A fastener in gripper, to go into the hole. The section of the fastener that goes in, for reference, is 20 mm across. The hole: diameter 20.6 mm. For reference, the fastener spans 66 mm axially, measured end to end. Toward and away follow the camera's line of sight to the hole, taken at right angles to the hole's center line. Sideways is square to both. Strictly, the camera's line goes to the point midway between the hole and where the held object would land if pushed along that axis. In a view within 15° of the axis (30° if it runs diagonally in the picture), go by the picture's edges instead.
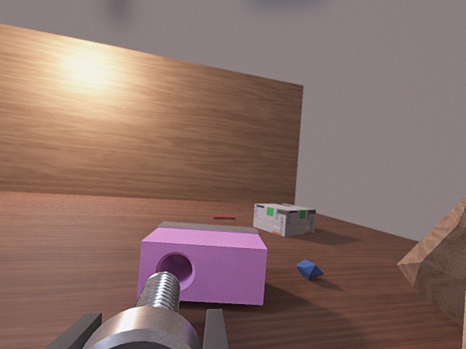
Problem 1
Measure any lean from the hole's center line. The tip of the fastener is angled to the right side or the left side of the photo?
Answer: It is angled to the left side.
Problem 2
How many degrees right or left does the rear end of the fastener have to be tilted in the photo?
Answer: 7° left.
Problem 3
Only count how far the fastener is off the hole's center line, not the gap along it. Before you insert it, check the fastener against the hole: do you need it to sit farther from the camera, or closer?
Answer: Closer
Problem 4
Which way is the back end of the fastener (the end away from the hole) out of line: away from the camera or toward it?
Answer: Toward it
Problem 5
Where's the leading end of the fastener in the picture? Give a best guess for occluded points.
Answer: (162, 289)
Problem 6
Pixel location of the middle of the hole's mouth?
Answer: (175, 271)
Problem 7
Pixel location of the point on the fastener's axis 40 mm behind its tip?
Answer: (149, 340)
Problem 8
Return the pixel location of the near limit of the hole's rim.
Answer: (183, 256)
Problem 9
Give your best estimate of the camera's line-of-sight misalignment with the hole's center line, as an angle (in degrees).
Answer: 25°
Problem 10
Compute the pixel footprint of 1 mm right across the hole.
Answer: 1.6
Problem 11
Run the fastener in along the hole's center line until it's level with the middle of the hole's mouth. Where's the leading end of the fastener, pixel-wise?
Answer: (169, 274)
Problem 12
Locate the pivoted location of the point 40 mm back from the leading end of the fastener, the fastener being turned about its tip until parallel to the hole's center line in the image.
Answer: (133, 343)
